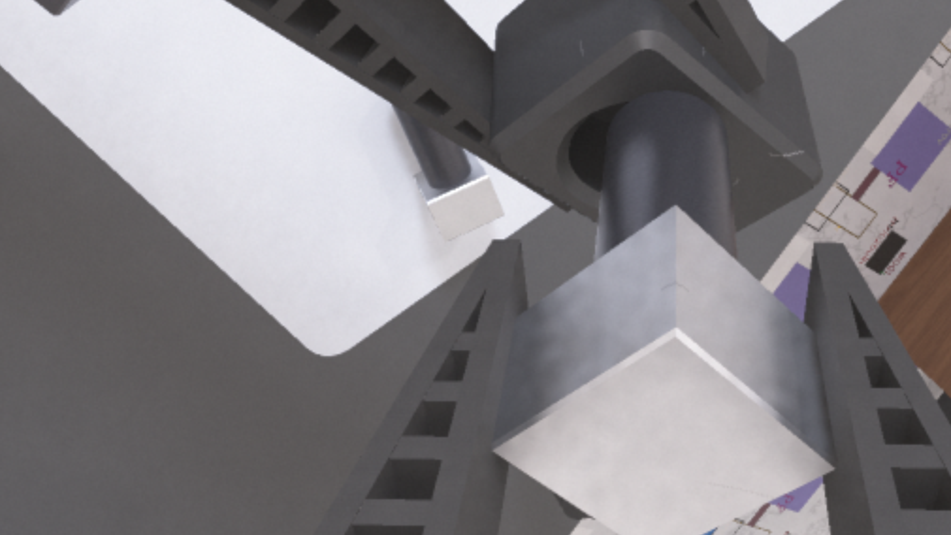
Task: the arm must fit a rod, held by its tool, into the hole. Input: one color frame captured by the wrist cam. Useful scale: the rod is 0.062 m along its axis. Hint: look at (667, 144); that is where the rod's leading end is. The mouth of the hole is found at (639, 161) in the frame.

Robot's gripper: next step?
Tilt the rod's back end 3.8° to the right and 14.0° further from the camera, pivoting on its tip. Shift the rod 4.6 mm to the left and 6.6 mm further from the camera. Then guide it straight in.

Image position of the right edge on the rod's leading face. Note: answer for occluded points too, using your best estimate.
(727, 140)

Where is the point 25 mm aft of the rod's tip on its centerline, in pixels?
(666, 243)

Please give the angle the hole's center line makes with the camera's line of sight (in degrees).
47.4°

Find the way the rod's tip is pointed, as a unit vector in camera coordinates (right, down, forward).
[0.04, -0.63, 0.78]

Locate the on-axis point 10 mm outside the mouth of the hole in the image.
(643, 208)

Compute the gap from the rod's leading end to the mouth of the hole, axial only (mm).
2.9 mm

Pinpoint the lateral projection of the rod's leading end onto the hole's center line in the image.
(640, 174)

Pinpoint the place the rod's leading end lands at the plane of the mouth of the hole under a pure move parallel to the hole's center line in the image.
(665, 130)
